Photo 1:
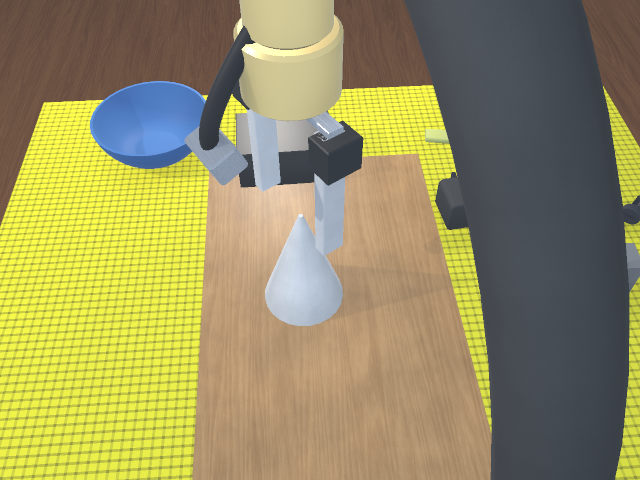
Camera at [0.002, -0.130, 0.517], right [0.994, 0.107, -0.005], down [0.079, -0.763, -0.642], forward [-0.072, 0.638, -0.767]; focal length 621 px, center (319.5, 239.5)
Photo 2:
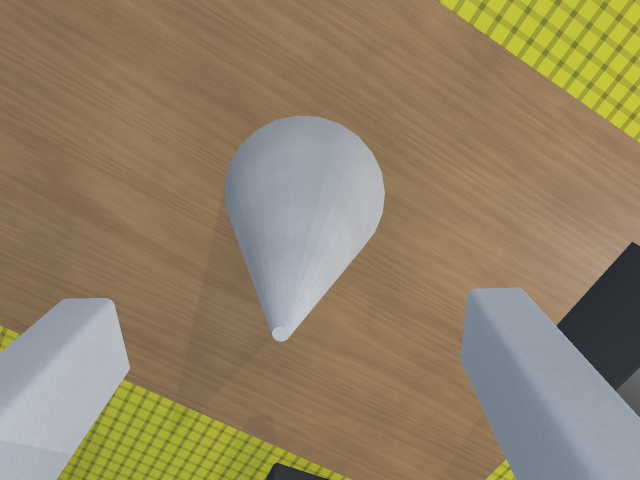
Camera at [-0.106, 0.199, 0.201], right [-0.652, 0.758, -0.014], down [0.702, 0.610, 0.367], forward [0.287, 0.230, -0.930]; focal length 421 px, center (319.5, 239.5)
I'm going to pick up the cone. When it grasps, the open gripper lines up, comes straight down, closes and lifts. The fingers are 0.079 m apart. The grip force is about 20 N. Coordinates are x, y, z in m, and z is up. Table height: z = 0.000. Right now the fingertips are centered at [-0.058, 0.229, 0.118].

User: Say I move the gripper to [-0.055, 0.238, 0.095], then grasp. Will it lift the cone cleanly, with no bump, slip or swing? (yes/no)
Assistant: yes

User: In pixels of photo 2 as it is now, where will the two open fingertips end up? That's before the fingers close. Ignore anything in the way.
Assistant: [178, 313] and [451, 306]

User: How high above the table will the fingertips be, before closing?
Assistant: 0.095 m

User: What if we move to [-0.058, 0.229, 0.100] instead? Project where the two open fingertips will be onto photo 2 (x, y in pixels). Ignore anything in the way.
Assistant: [152, 297] and [444, 290]

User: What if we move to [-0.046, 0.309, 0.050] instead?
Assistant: [337, 366] and [521, 362]

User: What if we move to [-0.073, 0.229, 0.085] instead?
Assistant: [197, 241] and [465, 233]
